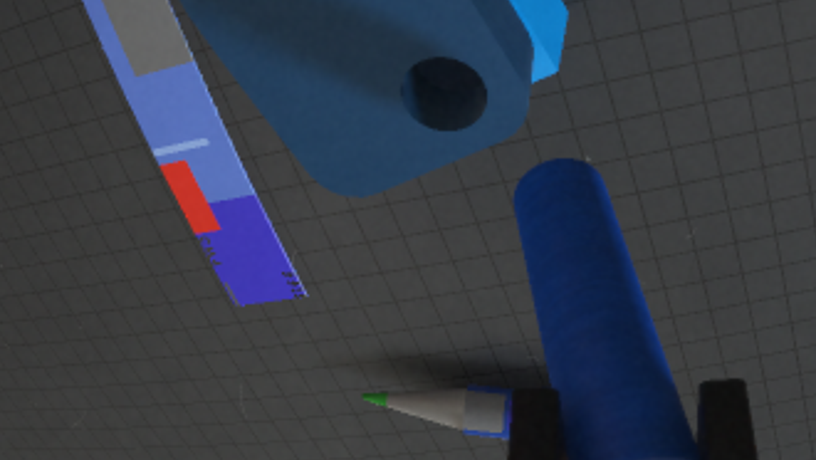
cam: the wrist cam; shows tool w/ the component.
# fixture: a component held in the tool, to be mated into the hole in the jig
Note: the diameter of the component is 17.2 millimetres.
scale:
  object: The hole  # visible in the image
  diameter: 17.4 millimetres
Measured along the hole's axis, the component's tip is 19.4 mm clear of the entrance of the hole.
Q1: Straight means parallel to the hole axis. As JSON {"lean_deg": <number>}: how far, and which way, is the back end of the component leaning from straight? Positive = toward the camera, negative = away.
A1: {"lean_deg": 4}

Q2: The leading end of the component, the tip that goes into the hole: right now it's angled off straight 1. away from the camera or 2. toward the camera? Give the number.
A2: 1

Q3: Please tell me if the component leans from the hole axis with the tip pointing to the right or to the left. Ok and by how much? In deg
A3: 10° left

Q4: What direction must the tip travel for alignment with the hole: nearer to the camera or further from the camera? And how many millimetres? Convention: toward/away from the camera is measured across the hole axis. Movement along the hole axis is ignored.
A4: 5.7 mm nearer
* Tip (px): (559, 196)
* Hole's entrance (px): (443, 95)
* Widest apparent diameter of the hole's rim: 87 px
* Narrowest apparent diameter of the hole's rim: 73 px
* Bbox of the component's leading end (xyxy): [513, 158, 605, 233]
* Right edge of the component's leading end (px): (604, 198)
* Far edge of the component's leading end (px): (553, 233)
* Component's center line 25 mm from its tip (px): (584, 287)
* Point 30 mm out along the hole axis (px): (420, 189)
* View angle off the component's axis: 38°
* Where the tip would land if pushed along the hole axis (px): (562, 136)
